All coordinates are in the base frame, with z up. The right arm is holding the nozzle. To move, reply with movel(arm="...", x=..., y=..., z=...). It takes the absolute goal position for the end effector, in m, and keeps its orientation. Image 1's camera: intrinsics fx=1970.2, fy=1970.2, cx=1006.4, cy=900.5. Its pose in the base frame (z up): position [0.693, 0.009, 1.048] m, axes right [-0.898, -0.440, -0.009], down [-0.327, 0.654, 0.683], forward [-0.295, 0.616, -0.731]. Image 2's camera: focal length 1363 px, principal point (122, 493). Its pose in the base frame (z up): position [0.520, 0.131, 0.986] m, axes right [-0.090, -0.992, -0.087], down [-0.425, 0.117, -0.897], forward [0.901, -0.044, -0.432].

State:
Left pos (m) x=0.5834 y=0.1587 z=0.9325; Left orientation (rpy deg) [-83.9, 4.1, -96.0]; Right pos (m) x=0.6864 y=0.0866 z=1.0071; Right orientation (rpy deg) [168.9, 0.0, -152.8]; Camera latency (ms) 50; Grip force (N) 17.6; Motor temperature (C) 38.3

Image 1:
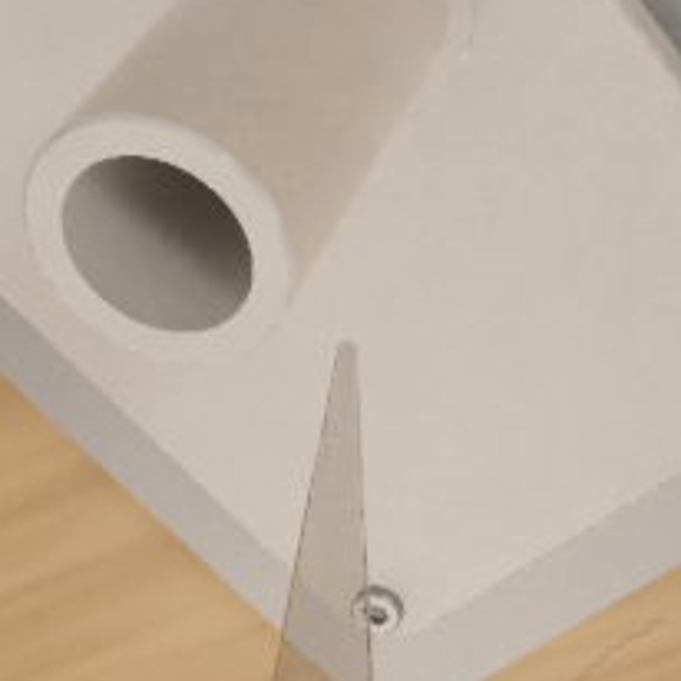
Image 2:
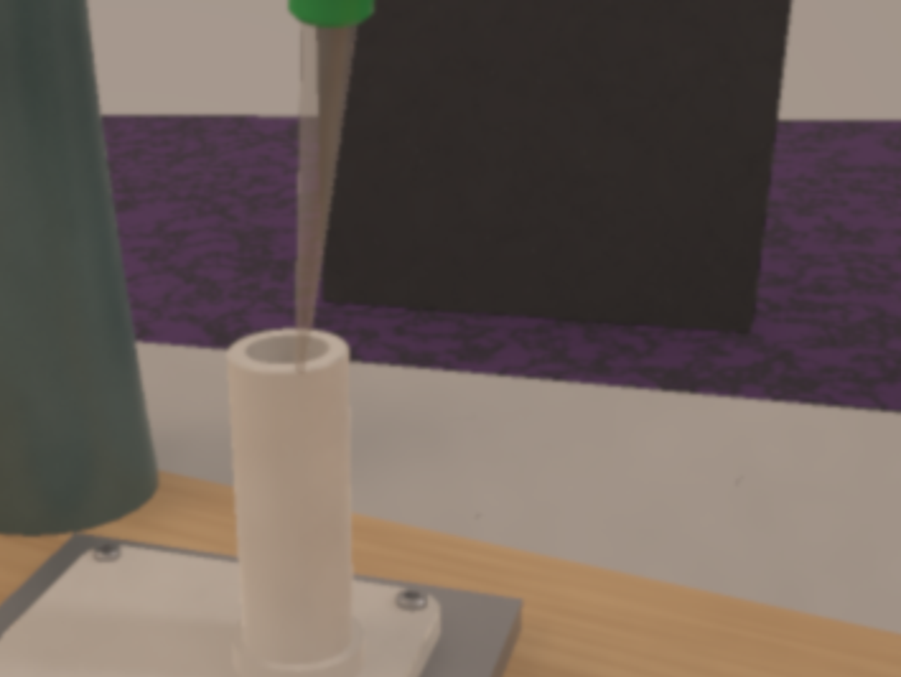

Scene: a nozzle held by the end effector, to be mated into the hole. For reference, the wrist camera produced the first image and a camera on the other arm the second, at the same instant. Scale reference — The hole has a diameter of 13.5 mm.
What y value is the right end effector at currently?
0.0866 m
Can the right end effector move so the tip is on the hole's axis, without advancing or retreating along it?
movel(arm="right", x=0.7008, y=0.0857, z=1.0071)
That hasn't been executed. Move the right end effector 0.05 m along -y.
movel(arm="right", x=0.6864, y=0.0366, z=1.0071)
